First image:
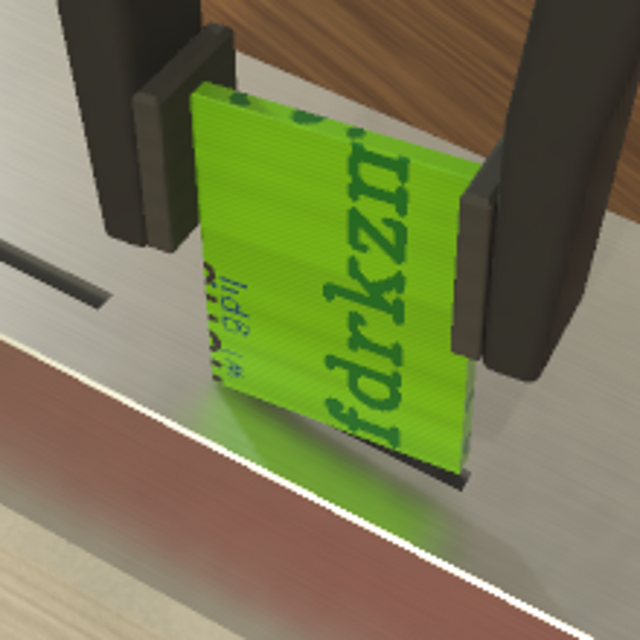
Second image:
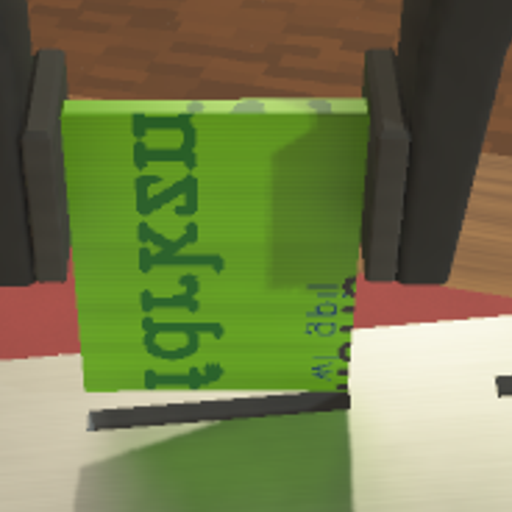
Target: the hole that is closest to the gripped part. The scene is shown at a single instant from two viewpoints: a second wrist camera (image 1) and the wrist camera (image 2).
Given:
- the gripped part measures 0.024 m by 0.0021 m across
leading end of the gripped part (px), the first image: (337, 419)
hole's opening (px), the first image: (343, 420)
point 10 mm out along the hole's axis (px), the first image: (359, 345)
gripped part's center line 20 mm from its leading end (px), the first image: (336, 249)
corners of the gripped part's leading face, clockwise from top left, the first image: (224, 366), (468, 458), (459, 475), (212, 382)
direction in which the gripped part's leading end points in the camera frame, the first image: [0.00, 0.78, 0.62]
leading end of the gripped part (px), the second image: (216, 384)
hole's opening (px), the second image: (217, 410)
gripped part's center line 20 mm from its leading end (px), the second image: (215, 221)
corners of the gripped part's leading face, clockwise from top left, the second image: (86, 375), (345, 375), (347, 392), (84, 393)
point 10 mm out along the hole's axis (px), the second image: (201, 336)
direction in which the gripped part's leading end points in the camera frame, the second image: [0.00, 0.78, 0.62]
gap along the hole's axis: 0.0018 m
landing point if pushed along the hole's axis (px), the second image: (218, 396)
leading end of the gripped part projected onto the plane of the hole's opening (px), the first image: (334, 432)

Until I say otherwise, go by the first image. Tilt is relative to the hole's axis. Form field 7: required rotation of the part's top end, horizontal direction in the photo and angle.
Right, 7.9°

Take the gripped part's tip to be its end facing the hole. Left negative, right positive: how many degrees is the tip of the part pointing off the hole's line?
7.9°

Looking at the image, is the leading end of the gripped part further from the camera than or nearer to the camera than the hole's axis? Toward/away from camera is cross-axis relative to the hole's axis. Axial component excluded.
nearer

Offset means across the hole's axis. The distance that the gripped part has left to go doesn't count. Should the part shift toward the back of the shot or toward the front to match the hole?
Toward the back

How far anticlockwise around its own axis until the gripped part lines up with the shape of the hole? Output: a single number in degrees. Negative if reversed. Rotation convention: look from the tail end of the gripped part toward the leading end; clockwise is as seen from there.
-0.8

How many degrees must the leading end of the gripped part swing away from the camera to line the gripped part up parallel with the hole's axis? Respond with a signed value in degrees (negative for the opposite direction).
1.4
